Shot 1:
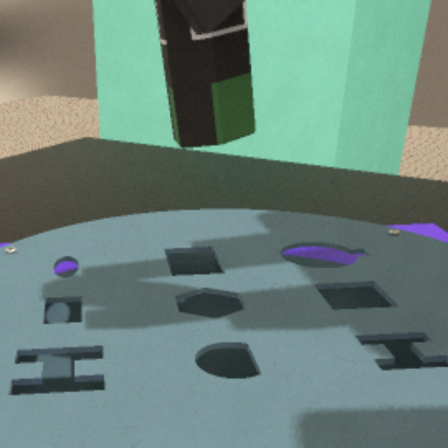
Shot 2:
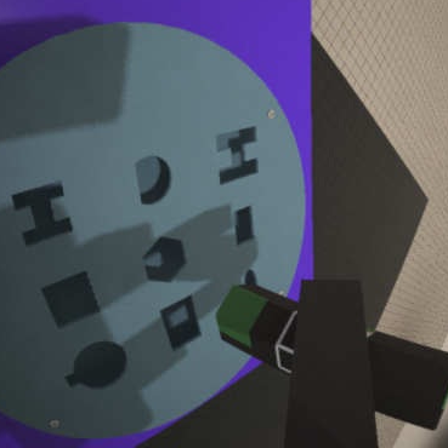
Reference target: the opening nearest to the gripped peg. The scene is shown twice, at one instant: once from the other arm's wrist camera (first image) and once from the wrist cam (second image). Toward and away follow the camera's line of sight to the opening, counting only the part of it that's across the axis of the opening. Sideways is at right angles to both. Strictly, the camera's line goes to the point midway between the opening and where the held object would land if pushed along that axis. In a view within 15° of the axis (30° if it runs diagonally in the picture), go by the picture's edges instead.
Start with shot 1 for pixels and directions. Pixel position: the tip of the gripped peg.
(213, 137)

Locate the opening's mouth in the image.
(210, 302)

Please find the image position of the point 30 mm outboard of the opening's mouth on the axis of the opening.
(214, 199)

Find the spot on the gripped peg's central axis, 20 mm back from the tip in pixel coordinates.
(204, 50)

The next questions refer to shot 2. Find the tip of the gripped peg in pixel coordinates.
(236, 310)

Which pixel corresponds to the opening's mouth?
(165, 260)

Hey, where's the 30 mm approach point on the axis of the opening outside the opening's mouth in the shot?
(206, 292)

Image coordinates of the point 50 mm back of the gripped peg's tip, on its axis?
(378, 371)

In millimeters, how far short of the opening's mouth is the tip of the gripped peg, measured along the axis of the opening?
45.8 mm

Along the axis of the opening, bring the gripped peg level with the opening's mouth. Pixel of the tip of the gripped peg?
(167, 259)

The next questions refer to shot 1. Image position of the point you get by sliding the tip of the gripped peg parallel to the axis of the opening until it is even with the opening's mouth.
(207, 302)

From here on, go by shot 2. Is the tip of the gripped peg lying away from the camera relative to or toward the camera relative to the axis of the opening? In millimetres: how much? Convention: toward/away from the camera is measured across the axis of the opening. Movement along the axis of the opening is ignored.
Away, 0.1 mm

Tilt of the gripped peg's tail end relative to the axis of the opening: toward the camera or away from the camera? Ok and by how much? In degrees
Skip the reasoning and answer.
Away, 6°

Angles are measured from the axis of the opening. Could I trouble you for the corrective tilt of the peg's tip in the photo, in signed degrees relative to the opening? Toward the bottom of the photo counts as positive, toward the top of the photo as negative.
-7°

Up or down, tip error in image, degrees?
Down 7°

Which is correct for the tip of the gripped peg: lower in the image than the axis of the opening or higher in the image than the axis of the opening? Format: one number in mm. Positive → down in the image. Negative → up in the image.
-0.8

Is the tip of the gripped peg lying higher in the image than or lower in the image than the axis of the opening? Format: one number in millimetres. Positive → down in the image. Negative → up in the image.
-0.8
